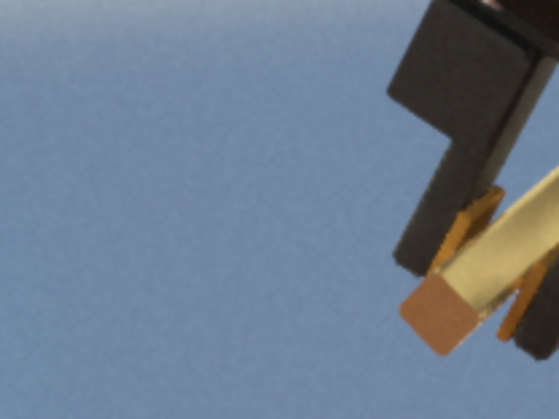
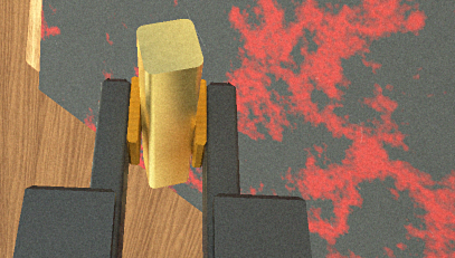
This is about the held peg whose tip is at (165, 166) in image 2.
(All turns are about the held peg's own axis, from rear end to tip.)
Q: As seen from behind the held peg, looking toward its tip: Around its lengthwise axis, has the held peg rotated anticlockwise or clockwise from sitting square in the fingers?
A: Anticlockwise
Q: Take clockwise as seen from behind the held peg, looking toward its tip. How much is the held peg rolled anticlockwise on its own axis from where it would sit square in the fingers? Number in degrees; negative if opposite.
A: 14
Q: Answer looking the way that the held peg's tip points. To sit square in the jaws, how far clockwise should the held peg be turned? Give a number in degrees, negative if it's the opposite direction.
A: 14
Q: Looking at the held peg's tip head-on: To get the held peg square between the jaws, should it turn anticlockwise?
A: Yes
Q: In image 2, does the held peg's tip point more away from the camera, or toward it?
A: Away
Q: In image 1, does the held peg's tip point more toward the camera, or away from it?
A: Toward
